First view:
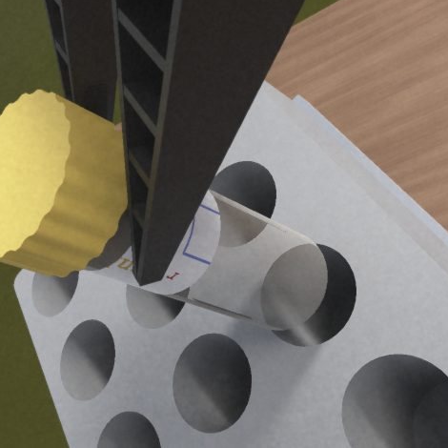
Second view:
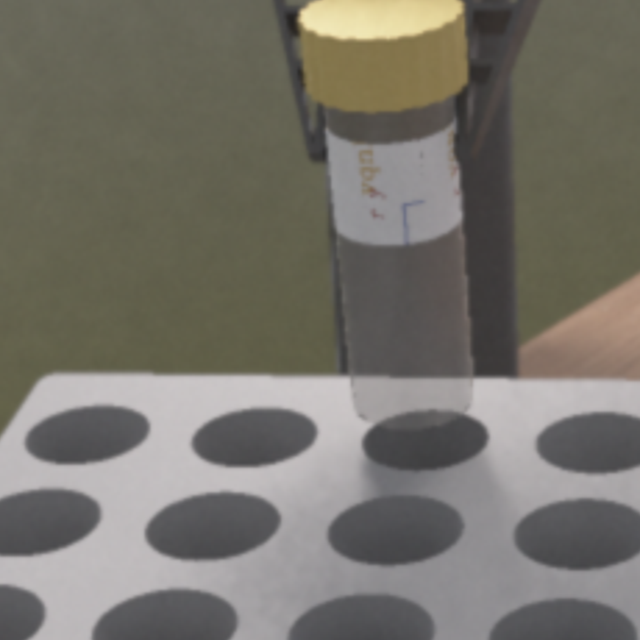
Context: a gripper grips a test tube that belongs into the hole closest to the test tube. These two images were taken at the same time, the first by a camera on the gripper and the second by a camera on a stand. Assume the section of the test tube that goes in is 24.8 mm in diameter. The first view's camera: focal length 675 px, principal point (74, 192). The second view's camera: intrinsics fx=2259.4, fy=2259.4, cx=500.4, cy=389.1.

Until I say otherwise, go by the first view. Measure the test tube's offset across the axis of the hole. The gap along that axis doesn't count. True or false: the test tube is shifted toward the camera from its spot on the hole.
False
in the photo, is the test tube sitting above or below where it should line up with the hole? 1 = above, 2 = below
1
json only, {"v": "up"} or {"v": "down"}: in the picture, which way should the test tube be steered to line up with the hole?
{"v": "down"}
